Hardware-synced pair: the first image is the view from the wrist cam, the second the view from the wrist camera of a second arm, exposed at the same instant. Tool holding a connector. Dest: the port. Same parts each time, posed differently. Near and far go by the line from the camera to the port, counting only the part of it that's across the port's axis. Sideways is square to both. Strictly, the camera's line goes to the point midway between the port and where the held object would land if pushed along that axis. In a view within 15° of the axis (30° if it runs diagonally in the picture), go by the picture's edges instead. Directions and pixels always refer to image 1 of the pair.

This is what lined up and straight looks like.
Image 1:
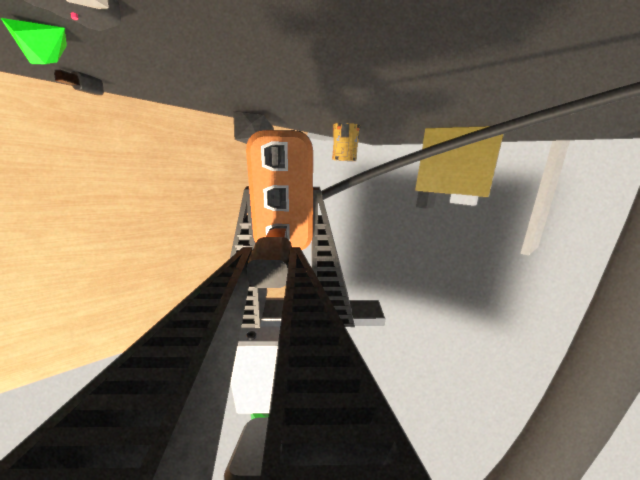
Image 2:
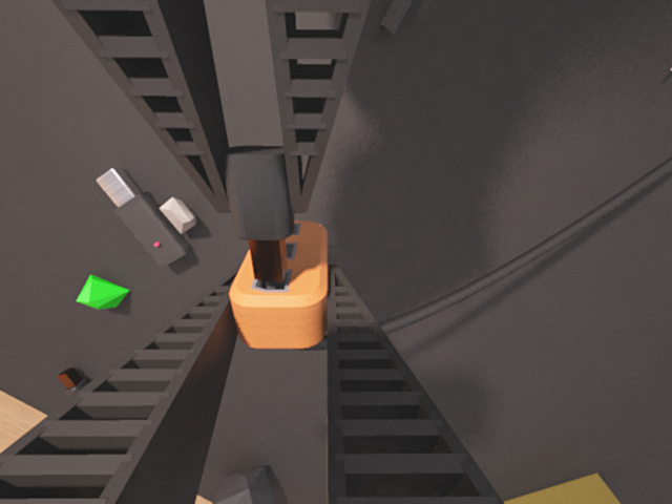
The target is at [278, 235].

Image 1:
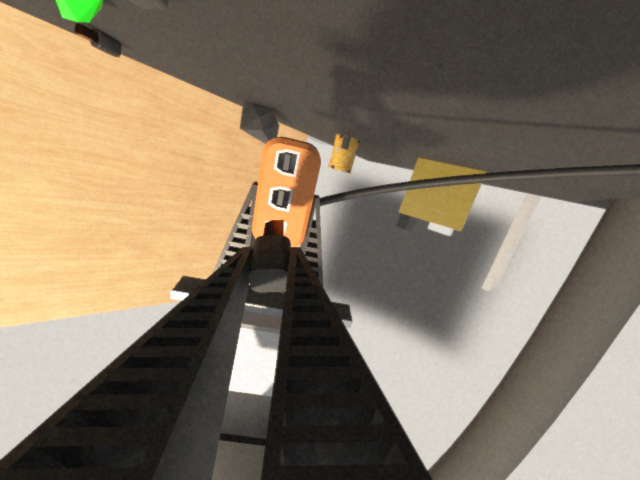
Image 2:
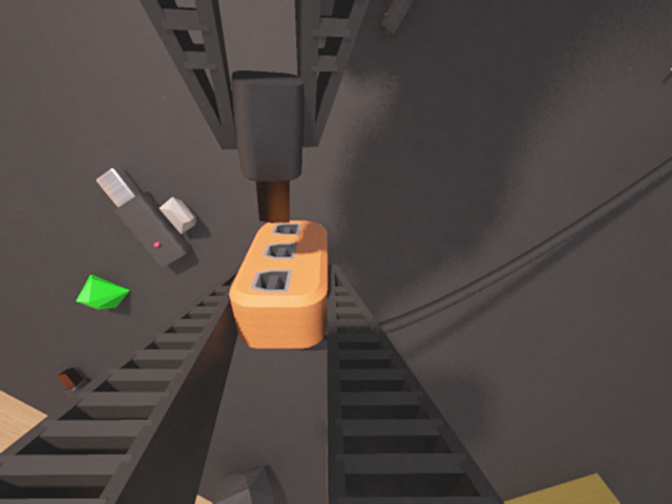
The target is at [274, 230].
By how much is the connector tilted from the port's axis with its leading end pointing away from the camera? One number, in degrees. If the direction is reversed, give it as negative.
-12
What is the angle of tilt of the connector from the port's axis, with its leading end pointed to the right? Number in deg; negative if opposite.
-6
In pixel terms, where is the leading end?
[275, 228]
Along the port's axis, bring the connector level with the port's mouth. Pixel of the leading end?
[278, 216]
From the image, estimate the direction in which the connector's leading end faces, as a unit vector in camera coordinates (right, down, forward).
[-0.05, -0.61, 0.79]

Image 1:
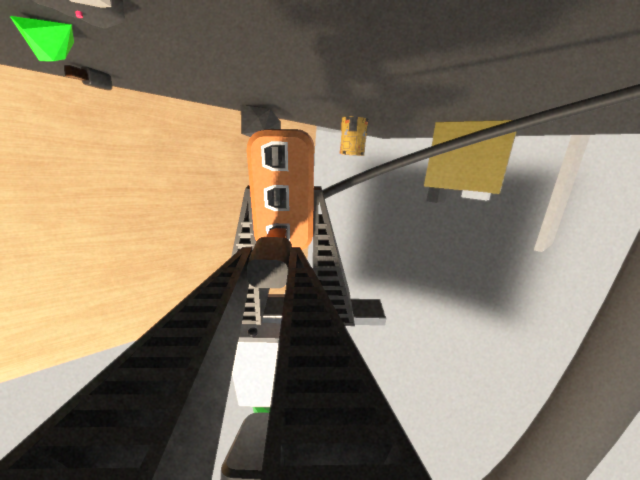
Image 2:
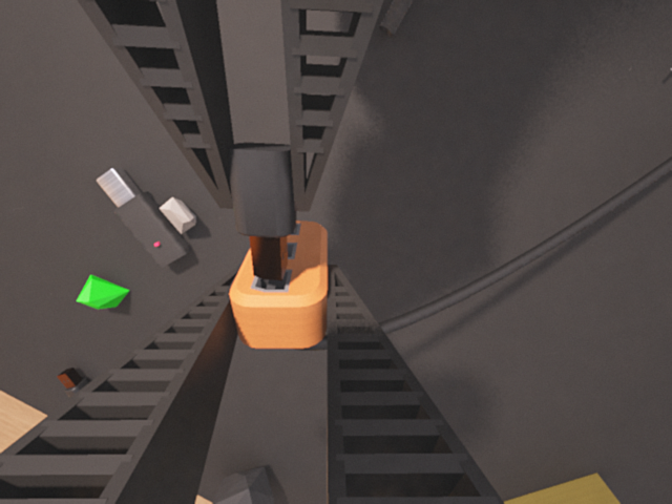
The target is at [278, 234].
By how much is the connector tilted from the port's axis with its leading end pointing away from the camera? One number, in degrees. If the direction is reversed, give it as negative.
2
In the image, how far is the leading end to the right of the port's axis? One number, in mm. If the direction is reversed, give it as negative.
0.0
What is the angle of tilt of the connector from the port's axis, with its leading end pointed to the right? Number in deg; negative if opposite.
-1
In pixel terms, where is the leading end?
[277, 237]
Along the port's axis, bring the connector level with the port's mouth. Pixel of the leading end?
[278, 234]
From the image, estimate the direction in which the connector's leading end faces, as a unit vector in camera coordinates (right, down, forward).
[-0.02, -0.41, 0.91]

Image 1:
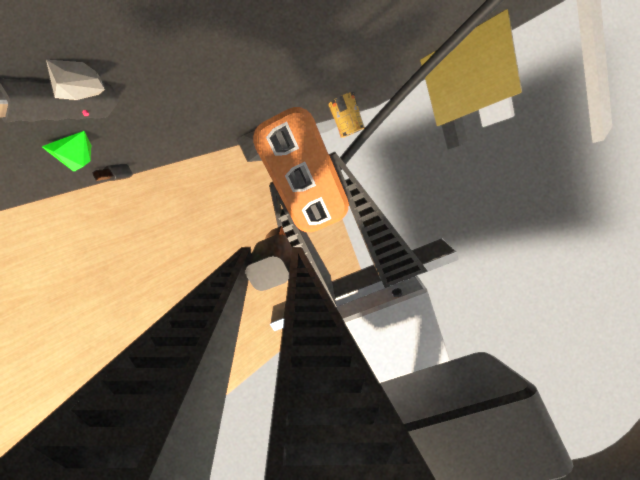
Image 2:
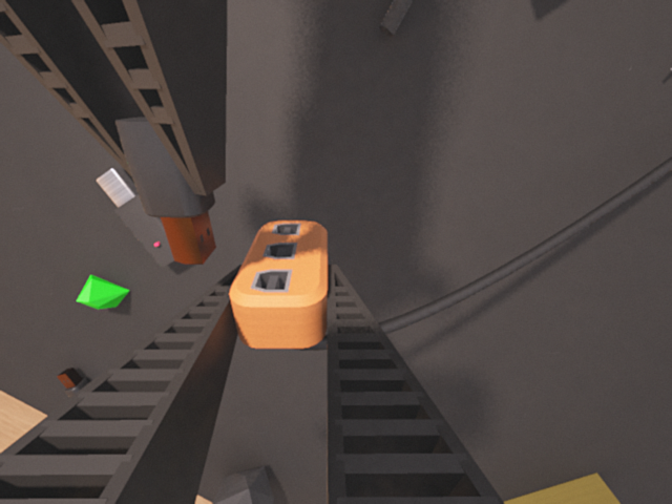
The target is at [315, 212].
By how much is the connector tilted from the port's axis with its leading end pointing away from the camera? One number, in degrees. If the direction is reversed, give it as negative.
0
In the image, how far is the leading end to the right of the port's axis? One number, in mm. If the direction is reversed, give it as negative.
-14.6
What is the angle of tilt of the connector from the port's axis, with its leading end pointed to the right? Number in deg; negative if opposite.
0
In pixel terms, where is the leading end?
[277, 237]
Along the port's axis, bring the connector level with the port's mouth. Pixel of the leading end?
[279, 230]
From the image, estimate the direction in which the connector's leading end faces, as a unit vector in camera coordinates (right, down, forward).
[-0.02, -0.41, 0.91]
